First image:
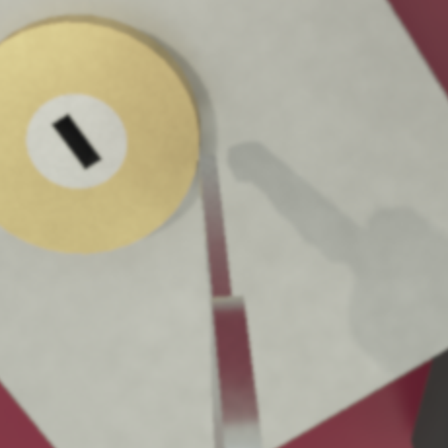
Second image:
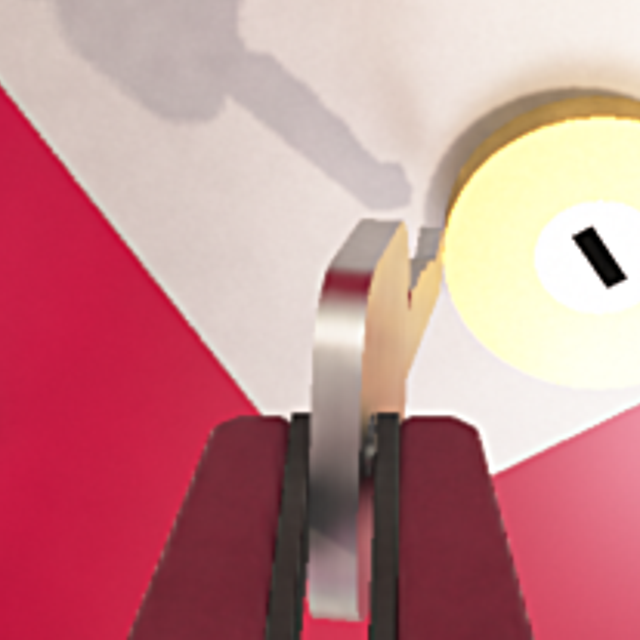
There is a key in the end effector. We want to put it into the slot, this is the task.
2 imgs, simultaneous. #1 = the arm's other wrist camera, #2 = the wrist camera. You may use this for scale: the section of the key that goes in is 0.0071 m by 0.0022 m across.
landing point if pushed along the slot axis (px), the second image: (434, 235)
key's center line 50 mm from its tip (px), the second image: (350, 433)
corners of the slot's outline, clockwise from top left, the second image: (568, 235), (592, 223), (630, 278), (606, 290)
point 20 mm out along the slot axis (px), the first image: (50, 199)
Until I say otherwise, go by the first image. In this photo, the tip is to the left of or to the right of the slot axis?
right
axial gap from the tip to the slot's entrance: 2.6 mm
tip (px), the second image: (433, 249)
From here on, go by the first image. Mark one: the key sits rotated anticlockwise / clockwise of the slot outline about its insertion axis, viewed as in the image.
clockwise
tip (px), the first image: (206, 162)
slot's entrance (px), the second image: (599, 257)
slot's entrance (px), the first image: (76, 141)
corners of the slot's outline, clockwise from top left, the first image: (50, 124), (68, 112), (102, 159), (85, 170)
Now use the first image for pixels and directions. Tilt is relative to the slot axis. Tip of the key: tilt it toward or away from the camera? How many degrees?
Away, 16°
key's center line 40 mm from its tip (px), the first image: (231, 409)
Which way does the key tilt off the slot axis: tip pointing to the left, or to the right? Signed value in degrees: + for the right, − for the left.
-10
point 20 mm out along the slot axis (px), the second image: (617, 380)
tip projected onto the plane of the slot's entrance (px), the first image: (207, 155)
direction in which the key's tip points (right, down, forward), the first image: [-0.13, -0.55, 0.82]
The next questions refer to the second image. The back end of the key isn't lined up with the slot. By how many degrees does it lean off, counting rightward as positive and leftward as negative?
-4°
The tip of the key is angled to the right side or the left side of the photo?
It is angled to the right side.
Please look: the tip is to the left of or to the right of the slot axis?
left
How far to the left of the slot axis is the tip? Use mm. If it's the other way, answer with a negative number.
+16.8
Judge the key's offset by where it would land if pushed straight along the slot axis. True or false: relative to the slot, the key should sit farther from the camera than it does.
True
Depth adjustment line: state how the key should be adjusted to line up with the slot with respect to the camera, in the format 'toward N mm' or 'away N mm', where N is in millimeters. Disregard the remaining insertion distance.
away 3.3 mm
